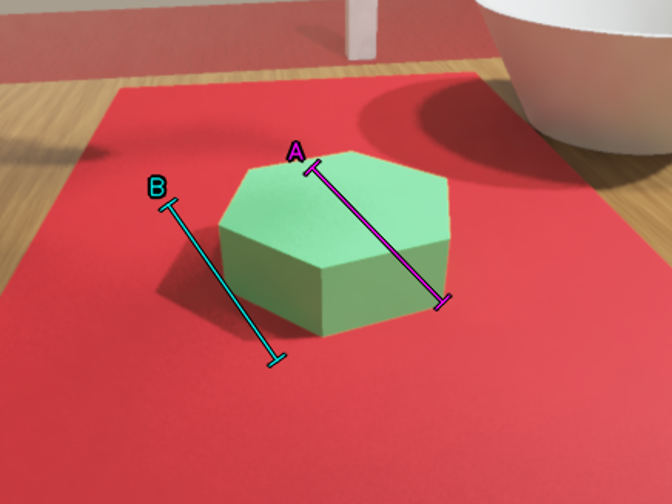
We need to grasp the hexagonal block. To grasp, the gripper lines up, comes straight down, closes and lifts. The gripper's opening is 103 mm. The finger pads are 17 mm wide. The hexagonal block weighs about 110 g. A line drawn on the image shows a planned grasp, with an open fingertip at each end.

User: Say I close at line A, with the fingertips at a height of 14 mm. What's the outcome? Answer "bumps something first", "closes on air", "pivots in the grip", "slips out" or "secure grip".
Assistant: secure grip
